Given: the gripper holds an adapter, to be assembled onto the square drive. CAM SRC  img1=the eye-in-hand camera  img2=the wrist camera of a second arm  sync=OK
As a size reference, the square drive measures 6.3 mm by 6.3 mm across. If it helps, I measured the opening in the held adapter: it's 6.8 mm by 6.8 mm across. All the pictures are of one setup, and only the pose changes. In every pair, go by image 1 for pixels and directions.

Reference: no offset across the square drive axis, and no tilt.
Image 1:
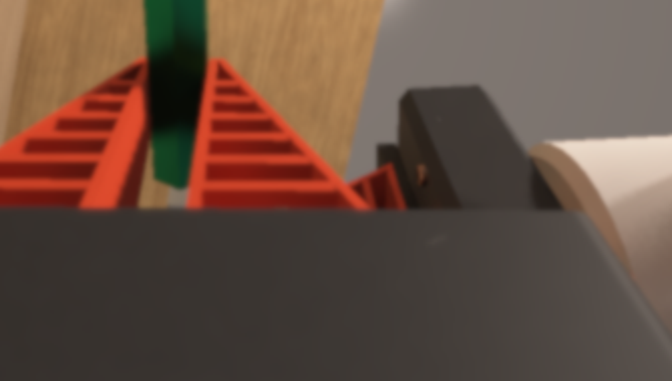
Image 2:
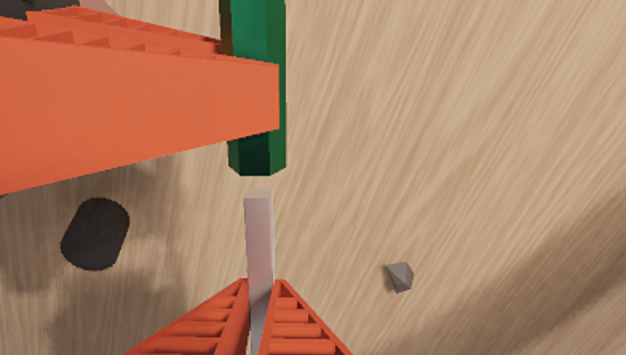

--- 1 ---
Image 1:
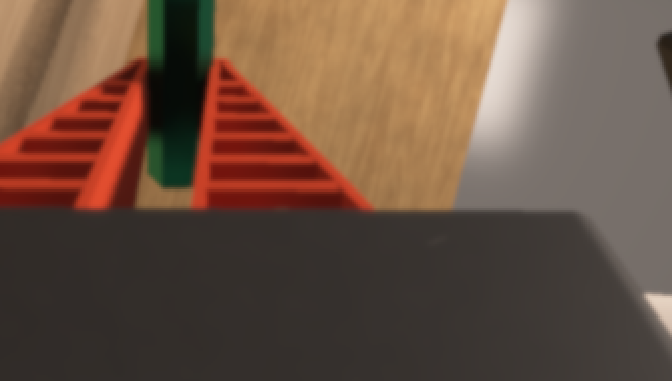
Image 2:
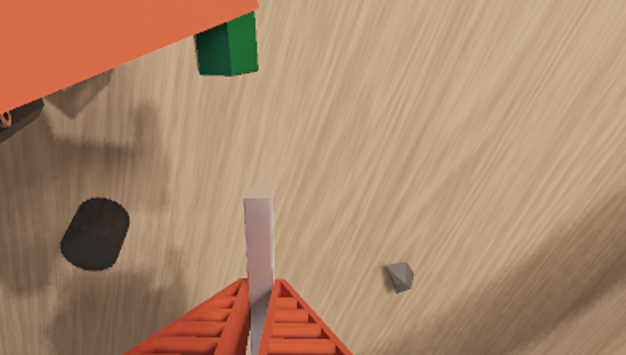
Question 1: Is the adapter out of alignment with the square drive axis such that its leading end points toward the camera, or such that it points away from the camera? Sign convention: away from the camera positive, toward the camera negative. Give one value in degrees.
2.1
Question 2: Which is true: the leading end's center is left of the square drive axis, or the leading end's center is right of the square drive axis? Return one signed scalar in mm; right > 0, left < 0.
3
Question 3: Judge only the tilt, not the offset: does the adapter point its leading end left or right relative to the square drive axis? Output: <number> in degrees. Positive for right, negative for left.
0.6
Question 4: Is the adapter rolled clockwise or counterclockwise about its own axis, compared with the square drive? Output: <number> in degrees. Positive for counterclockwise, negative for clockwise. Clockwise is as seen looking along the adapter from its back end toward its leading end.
-13.6
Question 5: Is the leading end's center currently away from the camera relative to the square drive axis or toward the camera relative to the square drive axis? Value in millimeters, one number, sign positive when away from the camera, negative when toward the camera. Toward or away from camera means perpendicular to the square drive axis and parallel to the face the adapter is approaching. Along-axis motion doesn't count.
-6
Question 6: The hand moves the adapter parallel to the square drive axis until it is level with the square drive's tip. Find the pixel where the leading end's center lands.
(175, 295)

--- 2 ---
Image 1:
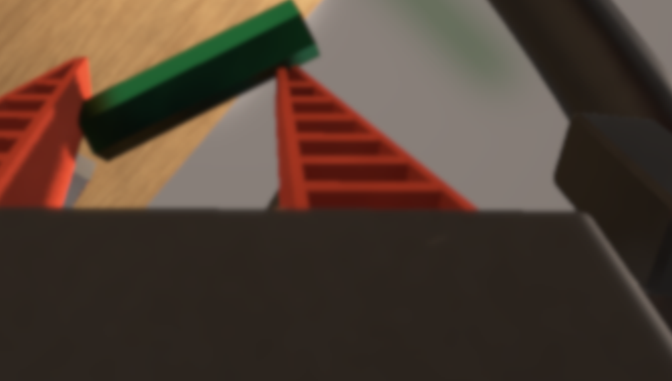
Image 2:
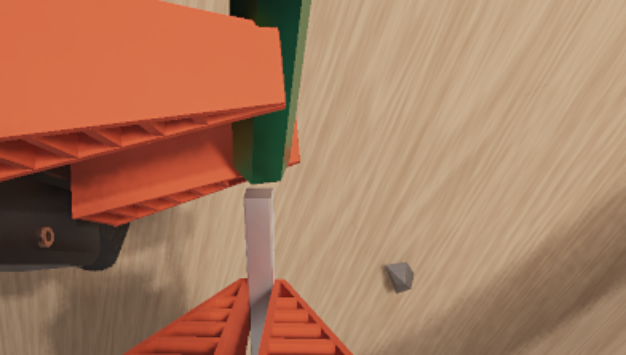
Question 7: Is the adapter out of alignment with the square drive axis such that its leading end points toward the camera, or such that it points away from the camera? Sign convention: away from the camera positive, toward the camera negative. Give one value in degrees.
-11.2
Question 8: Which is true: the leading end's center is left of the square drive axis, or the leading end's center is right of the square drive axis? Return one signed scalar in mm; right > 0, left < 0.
-1
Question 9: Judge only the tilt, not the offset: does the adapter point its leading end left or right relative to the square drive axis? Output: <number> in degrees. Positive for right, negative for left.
-31.6
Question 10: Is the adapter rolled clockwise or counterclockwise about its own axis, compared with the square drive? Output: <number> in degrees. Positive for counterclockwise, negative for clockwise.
16.0
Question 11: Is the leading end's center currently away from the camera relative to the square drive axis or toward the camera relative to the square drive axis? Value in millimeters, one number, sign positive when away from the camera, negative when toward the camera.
1
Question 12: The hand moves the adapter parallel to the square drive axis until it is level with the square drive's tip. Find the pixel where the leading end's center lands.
(75, 159)
